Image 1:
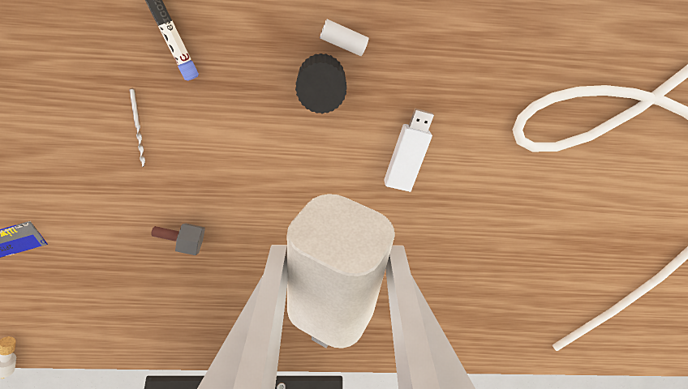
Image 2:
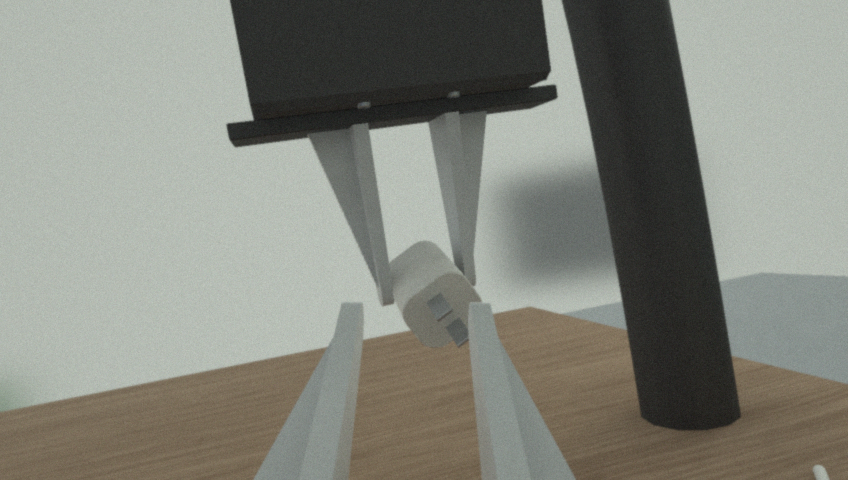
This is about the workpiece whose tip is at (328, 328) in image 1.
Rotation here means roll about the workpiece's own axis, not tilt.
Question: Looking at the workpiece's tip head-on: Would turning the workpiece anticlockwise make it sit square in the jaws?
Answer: No

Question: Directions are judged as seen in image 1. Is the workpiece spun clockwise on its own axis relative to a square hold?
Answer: Yes

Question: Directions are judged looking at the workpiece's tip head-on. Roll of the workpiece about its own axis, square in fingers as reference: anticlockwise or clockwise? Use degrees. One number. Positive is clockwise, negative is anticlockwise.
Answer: -29

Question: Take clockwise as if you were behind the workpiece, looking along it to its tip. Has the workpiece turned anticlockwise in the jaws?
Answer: No
